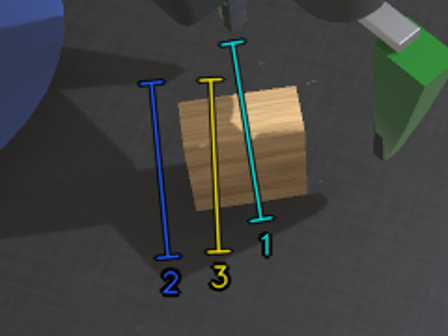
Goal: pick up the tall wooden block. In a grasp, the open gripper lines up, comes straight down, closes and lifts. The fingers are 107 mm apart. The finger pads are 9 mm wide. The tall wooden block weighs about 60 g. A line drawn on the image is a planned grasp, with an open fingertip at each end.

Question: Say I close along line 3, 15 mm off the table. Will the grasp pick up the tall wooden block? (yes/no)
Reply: yes
